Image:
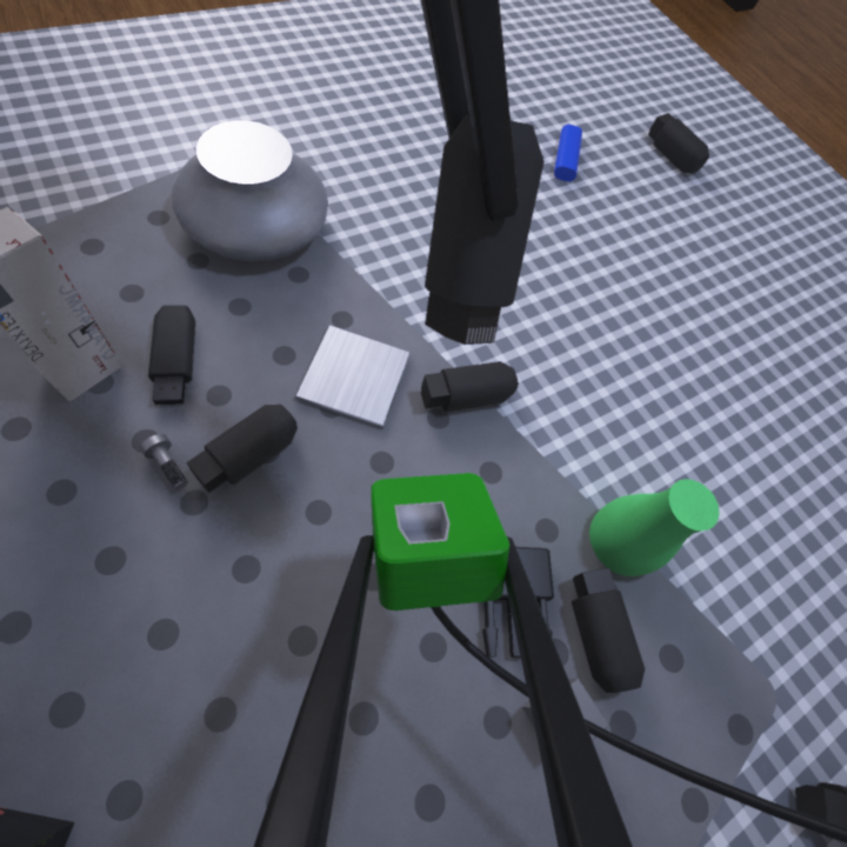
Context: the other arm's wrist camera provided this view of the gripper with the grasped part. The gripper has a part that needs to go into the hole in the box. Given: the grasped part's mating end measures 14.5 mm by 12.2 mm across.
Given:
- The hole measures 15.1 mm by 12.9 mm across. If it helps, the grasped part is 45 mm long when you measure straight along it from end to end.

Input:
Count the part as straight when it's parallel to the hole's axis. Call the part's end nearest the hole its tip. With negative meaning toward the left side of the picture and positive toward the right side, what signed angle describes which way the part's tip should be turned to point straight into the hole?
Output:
+6.5°
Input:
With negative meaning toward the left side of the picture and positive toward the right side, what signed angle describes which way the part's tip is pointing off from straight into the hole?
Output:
-6.5°
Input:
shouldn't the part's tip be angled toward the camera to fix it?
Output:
no
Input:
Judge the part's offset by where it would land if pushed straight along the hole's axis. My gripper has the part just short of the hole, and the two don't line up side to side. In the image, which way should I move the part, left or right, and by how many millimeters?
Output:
Left, 8 mm
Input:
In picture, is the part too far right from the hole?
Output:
Yes
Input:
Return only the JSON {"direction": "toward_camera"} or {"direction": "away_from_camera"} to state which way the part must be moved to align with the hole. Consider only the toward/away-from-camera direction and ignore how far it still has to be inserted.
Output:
{"direction": "toward_camera"}
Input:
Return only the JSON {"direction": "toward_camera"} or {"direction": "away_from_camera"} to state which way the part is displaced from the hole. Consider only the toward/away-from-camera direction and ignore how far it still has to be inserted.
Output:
{"direction": "away_from_camera"}
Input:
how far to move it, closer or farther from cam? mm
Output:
closer, 7 mm
